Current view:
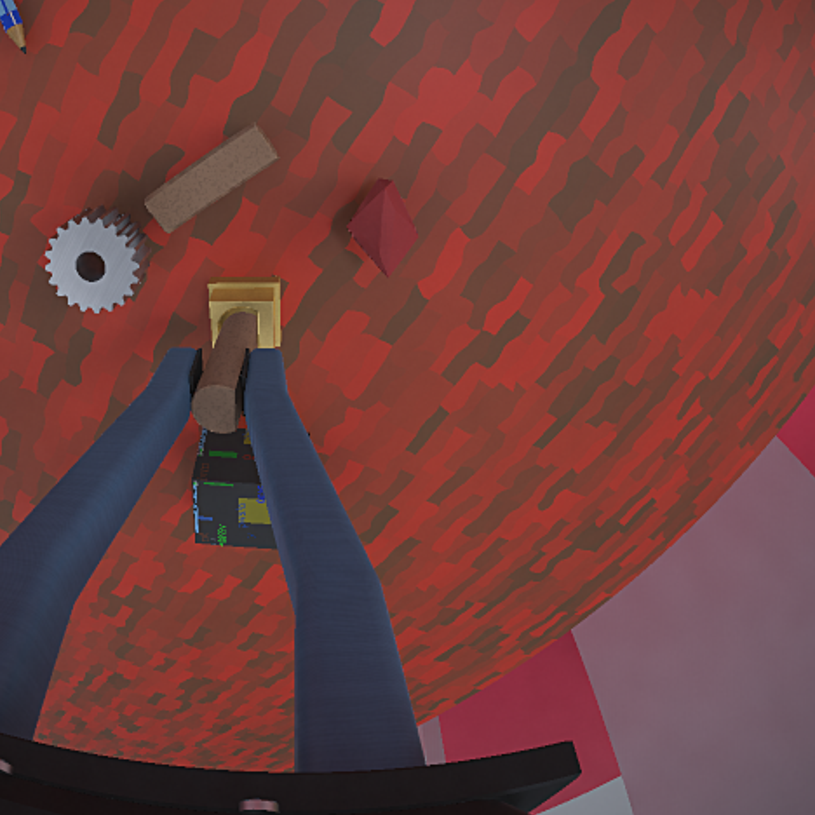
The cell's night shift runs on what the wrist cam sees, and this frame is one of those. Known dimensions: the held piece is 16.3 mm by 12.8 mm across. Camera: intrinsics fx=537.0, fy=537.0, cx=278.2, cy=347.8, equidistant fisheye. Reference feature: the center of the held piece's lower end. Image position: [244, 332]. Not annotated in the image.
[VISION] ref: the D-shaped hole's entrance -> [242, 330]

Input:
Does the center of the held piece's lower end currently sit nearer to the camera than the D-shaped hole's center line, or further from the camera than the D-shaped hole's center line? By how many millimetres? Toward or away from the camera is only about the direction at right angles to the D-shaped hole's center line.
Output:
nearer, 3.7 mm
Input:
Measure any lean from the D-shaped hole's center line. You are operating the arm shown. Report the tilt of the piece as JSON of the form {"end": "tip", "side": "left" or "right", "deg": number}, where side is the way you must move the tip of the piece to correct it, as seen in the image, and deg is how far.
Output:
{"end": "tip", "side": "left", "deg": 4}
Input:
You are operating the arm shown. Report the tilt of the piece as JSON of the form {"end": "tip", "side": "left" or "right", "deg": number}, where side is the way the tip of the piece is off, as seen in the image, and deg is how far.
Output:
{"end": "tip", "side": "right", "deg": 4}
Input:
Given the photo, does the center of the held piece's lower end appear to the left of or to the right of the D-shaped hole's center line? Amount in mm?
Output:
right, 0.8 mm
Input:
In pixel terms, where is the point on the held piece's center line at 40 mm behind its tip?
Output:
[224, 393]
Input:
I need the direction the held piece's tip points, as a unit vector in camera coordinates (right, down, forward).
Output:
[0.09, -0.47, 0.88]
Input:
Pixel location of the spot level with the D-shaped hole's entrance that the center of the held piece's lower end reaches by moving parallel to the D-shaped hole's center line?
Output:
[246, 322]
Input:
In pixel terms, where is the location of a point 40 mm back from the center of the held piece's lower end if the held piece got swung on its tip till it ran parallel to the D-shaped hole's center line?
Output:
[233, 393]
